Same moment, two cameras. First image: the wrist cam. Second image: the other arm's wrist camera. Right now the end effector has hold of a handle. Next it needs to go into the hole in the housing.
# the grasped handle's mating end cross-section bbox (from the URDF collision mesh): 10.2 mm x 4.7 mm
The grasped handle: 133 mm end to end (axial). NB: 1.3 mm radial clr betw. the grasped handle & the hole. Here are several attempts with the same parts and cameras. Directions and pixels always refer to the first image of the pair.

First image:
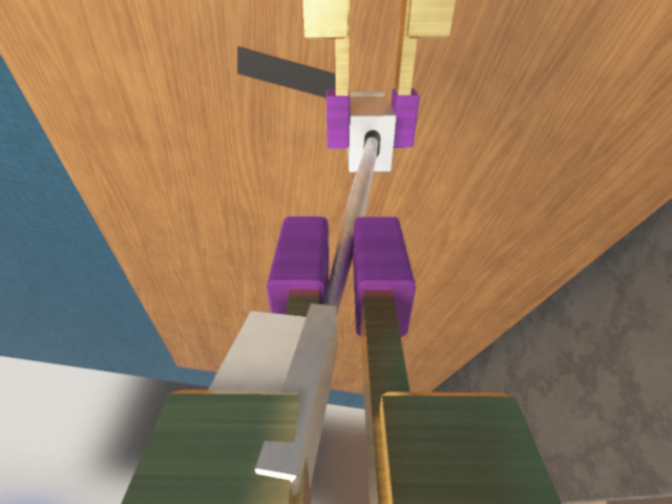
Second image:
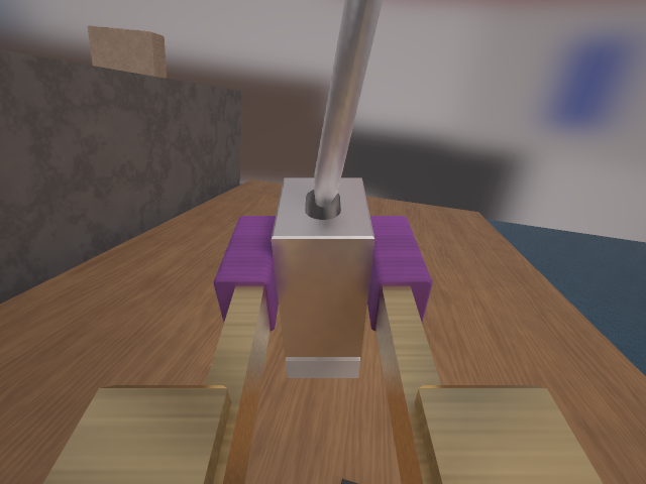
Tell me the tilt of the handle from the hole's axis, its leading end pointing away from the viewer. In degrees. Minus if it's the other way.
6

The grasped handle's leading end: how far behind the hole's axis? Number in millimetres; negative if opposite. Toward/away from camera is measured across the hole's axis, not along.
1
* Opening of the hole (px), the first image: (372, 145)
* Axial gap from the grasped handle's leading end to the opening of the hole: 1 mm

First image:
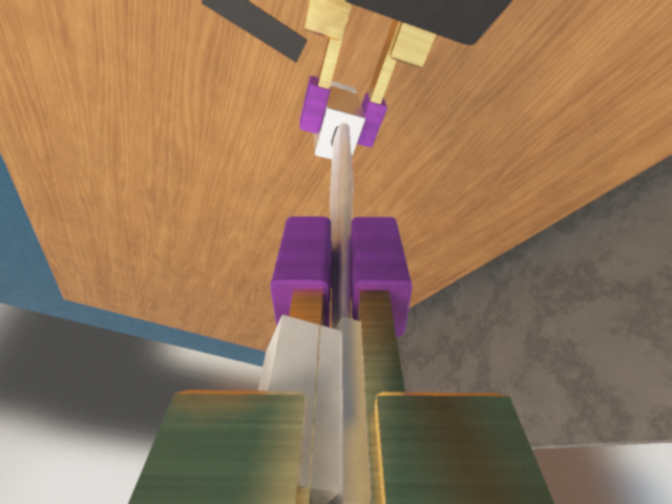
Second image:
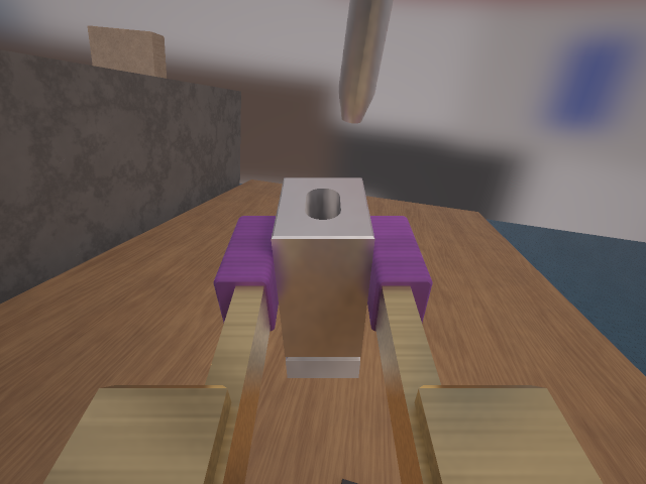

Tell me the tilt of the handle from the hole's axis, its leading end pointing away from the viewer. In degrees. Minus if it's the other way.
6

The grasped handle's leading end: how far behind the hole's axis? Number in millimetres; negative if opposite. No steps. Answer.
-12
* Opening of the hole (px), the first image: (339, 137)
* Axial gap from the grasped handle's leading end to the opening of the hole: 21 mm

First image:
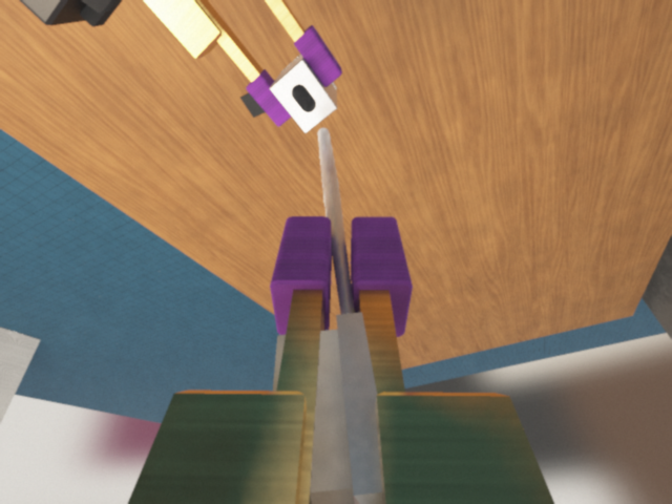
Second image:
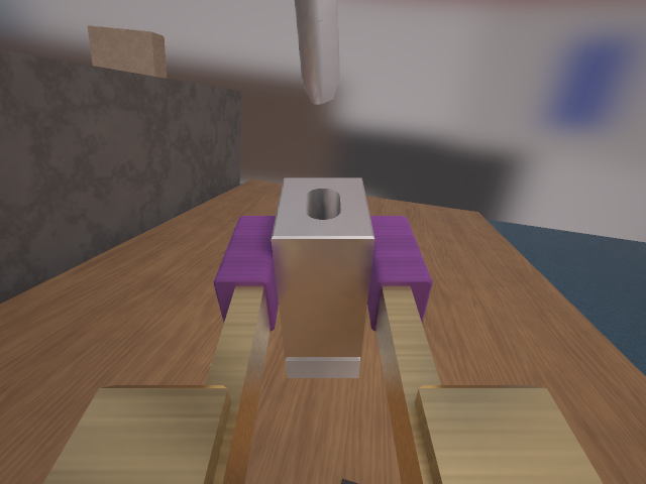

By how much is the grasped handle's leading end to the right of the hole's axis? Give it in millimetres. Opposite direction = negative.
9

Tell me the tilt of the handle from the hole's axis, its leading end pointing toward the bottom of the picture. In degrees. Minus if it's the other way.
1

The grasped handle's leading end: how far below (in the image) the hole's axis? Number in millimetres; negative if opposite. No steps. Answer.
12
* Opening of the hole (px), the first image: (303, 98)
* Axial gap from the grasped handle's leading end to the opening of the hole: 16 mm

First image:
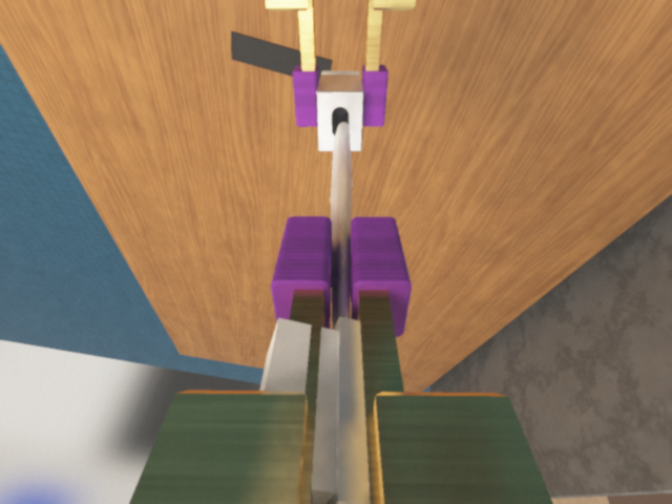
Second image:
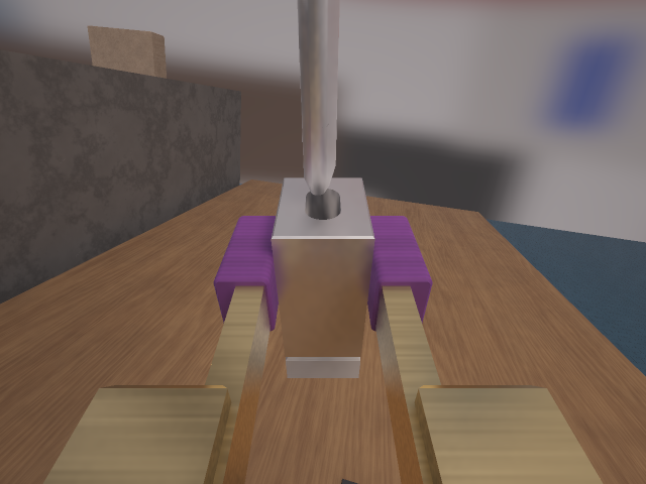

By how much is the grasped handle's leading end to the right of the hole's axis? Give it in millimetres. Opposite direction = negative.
1

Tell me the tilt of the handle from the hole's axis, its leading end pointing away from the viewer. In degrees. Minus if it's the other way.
0

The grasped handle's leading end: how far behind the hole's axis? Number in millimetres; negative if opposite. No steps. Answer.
3
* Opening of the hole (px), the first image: (340, 122)
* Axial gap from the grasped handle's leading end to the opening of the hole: 2 mm
